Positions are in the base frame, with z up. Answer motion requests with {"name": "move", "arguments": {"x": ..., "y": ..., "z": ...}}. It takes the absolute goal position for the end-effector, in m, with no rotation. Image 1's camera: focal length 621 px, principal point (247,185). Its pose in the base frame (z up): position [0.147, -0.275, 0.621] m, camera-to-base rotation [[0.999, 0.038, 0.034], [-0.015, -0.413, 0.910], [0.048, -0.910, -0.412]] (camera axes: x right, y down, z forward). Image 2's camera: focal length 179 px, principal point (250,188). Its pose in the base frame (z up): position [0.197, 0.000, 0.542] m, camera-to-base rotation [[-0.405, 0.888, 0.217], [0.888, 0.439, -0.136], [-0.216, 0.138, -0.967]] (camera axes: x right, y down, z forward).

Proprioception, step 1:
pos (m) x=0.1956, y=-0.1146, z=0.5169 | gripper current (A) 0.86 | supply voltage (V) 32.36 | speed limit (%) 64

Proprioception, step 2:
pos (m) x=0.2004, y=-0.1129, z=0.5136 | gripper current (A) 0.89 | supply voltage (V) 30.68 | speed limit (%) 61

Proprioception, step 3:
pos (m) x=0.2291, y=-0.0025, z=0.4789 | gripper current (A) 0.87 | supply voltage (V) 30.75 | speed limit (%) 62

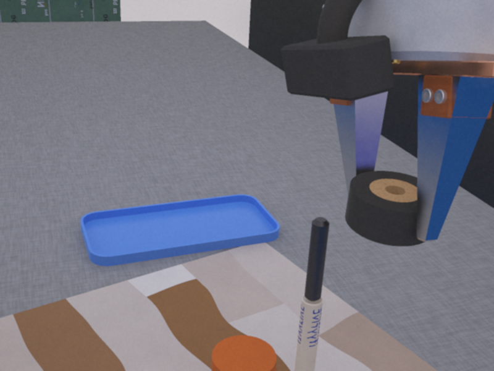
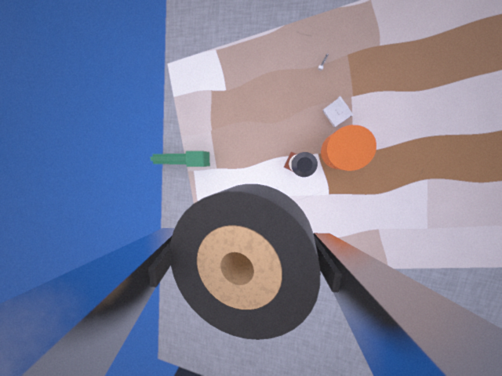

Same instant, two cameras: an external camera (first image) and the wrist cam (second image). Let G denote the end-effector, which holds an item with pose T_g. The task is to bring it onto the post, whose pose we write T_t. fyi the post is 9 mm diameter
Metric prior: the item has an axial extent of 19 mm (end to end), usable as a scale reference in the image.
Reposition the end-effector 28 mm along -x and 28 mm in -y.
{"name": "move", "arguments": {"x": 0.2011, "y": -0.0305, "z": 0.4789}}

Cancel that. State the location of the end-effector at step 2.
x=0.2004, y=-0.1129, z=0.5136

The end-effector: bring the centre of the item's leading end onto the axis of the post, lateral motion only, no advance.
{"name": "move", "arguments": {"x": 0.1956, "y": 0.0017, "z": 0.4789}}
